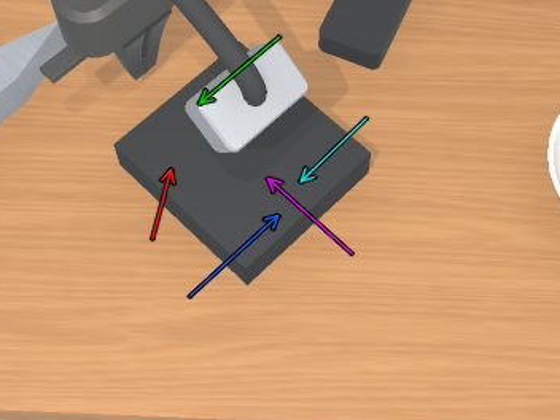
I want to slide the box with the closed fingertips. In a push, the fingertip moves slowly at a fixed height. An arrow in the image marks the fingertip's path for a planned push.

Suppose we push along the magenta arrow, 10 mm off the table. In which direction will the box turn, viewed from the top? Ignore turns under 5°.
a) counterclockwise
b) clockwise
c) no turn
c
